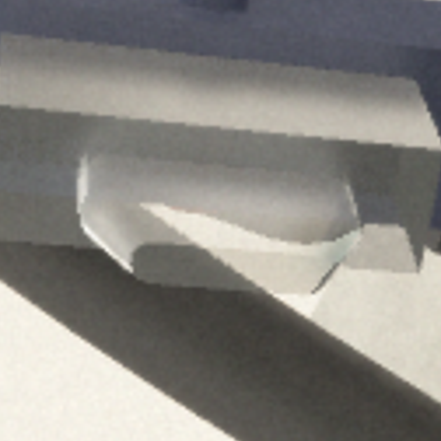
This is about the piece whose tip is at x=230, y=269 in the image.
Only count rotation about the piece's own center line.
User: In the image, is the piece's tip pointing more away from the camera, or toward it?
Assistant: toward
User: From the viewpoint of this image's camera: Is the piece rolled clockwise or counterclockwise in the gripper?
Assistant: counterclockwise
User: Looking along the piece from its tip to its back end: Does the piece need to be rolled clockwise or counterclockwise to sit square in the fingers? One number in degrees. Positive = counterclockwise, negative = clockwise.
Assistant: -15.4
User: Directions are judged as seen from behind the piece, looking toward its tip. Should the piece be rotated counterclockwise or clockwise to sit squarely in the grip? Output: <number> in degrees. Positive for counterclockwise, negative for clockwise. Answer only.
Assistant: 15.4
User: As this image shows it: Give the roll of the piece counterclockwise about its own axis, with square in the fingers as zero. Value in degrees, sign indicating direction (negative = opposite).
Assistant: 15.4
